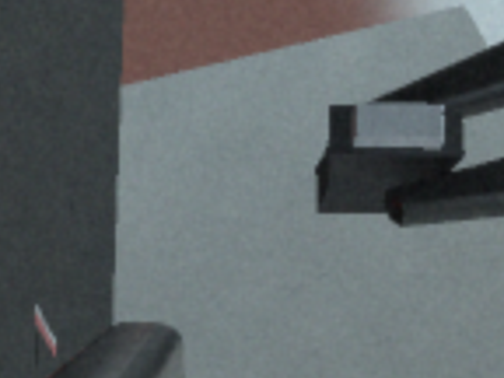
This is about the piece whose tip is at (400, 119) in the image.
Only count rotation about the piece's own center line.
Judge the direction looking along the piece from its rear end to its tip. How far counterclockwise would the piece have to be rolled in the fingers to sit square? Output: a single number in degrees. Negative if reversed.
-17
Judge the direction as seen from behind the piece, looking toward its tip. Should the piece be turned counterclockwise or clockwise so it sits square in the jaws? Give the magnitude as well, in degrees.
17° clockwise
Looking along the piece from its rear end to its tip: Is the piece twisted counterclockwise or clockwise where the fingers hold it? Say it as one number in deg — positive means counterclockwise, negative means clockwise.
17
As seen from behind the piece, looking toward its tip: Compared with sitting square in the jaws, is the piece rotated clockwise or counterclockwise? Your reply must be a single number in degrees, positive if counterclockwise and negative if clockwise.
17
